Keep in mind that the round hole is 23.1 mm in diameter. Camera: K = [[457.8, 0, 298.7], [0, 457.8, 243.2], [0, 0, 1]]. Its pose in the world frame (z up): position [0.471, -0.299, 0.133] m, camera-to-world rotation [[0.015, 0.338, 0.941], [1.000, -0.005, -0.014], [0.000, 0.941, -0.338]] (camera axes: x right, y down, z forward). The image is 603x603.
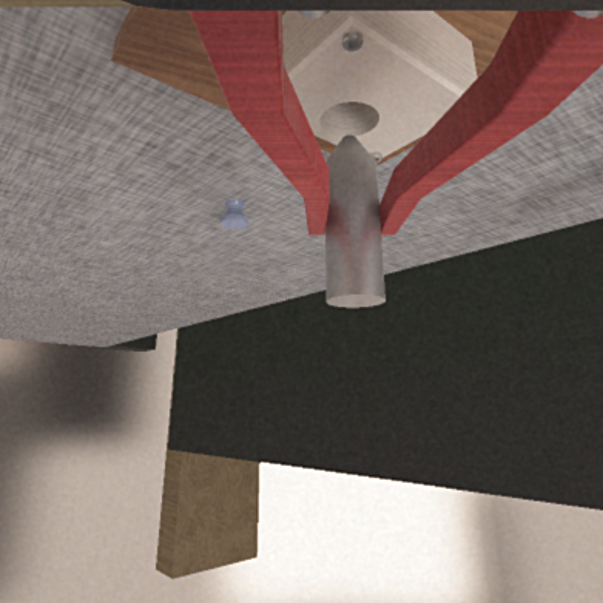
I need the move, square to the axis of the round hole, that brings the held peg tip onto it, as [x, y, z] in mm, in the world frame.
[2.0, 0.8, 0.0]

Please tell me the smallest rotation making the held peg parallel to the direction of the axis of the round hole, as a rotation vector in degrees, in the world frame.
[0, 0, 0]

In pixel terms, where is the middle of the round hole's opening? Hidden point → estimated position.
(349, 120)

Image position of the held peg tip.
(348, 138)

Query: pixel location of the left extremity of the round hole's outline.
(320, 122)

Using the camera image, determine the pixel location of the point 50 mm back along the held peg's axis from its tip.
(354, 265)

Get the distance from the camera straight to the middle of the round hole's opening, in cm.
18.6 cm

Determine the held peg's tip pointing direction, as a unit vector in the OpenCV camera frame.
[0.00, -0.94, 0.34]

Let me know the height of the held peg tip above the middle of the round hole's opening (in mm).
9.6 mm

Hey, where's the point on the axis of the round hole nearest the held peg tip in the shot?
(350, 141)
